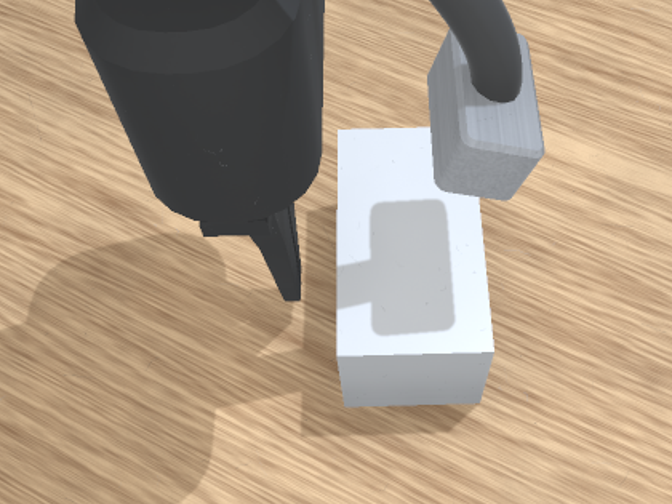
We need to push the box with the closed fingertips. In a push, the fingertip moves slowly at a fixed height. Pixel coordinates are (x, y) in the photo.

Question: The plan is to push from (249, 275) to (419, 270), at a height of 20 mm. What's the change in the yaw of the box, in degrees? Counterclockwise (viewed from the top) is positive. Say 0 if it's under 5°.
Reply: 0

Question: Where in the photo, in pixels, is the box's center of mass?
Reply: (408, 265)

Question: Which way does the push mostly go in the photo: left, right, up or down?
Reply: right
